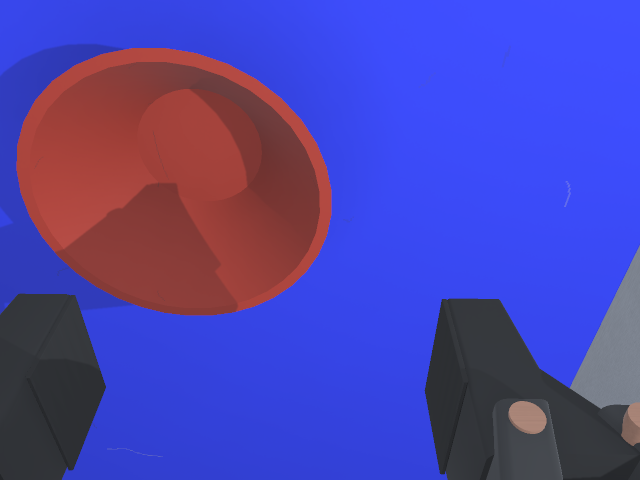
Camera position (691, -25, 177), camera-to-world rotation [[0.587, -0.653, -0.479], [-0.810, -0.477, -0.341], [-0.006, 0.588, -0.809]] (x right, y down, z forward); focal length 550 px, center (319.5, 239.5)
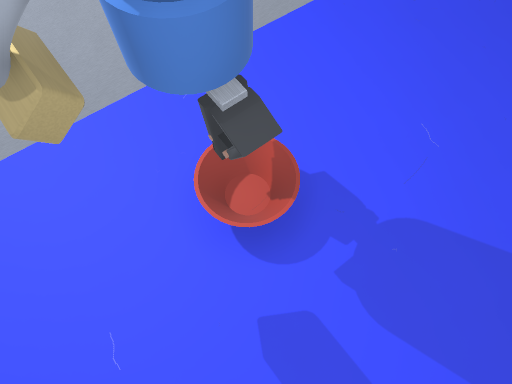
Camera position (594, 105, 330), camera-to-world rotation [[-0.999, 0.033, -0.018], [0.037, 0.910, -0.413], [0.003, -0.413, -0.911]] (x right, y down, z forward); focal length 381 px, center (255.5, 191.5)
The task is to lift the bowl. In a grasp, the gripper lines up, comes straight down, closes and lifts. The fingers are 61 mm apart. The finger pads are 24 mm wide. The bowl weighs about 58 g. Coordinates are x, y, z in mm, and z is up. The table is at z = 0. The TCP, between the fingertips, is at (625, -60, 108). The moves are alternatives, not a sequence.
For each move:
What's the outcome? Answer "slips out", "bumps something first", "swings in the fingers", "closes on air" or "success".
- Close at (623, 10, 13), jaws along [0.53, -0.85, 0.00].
bumps something first
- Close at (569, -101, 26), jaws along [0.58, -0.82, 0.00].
bumps something first
